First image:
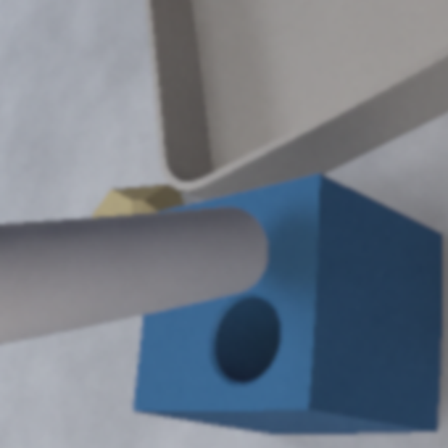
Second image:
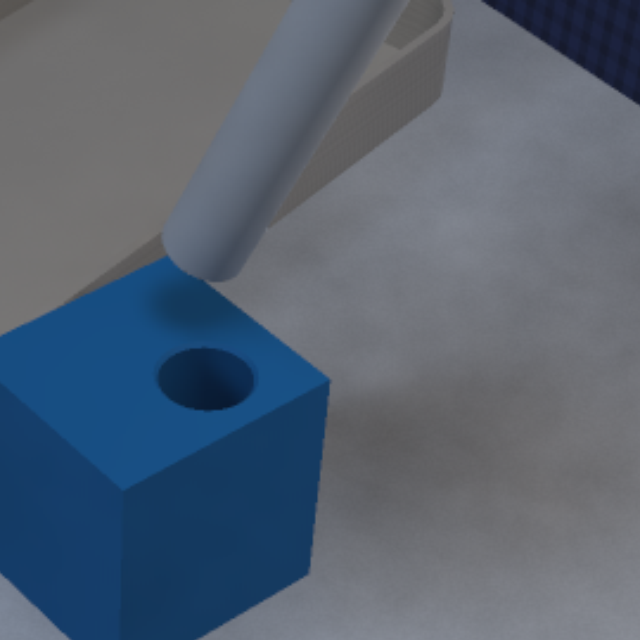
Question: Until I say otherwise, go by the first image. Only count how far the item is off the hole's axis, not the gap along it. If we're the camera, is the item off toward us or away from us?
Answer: toward us
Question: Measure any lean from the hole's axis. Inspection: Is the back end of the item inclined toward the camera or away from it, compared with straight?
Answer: The back end is inclined 17° toward the camera.
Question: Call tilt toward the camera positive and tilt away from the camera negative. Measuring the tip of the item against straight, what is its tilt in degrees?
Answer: -17°
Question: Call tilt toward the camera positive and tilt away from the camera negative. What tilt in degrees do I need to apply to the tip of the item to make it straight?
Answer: +17°
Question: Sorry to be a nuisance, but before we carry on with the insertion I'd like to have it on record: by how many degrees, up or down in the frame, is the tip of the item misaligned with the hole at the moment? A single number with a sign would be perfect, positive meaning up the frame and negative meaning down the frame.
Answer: +15°
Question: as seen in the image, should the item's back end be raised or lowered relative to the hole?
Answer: it should be raised.
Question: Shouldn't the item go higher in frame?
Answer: No
